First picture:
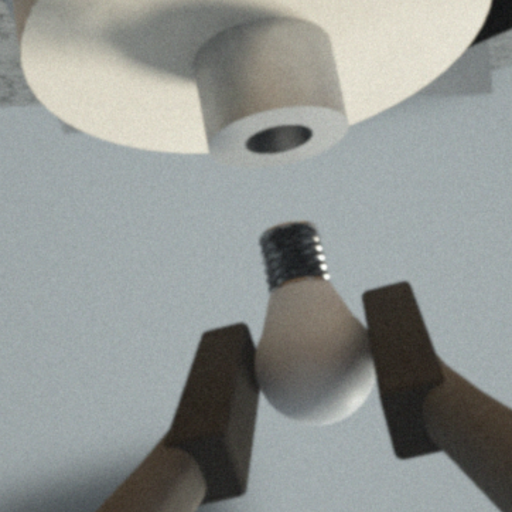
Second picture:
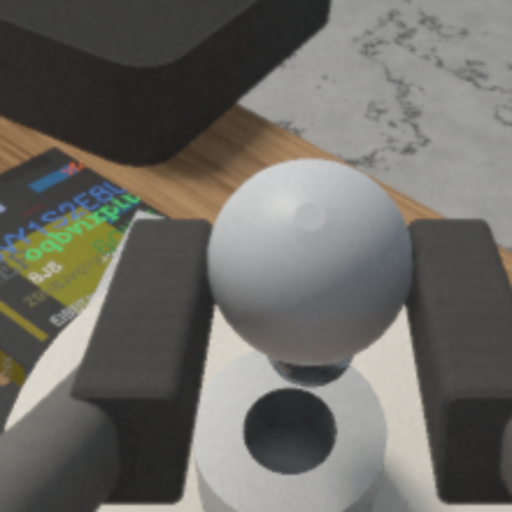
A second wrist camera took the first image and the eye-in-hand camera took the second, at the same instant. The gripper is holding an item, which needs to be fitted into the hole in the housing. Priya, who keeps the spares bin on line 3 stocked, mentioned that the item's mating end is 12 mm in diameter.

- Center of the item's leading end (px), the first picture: (288, 233)
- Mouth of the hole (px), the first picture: (279, 139)
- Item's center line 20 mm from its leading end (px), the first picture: (309, 333)
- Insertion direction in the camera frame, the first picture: [-0.19, -0.97, 0.14]
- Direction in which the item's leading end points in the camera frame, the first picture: [-0.20, -0.93, 0.30]
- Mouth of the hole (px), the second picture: (289, 430)
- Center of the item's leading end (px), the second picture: (310, 343)
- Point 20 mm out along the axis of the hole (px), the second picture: (293, 360)
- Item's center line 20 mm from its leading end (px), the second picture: (310, 282)
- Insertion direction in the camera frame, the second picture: [-0.03, 0.58, 0.81]
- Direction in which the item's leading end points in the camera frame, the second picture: [0.00, 0.44, 0.90]
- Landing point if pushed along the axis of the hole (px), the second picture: (306, 403)
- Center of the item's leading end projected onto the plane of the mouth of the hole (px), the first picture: (271, 150)
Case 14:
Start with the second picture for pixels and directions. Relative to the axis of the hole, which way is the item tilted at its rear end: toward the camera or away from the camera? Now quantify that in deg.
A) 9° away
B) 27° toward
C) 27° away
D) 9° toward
D
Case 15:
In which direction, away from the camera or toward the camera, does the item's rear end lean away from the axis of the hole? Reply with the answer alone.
Toward
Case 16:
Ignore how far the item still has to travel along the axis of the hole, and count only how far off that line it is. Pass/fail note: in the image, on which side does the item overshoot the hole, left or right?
Right
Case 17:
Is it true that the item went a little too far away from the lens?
Yes
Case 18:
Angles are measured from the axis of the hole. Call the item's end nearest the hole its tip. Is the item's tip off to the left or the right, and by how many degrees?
The right, 2°
